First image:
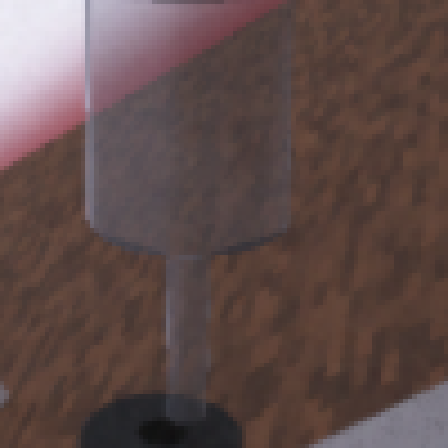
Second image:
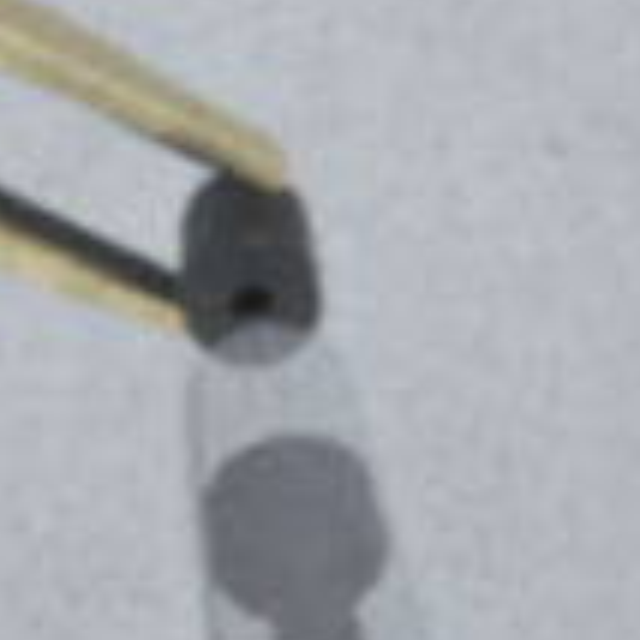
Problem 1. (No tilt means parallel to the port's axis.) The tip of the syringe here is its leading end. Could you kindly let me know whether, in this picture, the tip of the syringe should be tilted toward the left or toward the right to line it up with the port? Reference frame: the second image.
The tip should be tilted toward the right.

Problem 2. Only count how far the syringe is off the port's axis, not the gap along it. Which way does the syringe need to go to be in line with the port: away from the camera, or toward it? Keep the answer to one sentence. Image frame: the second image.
It needs to go toward the camera.
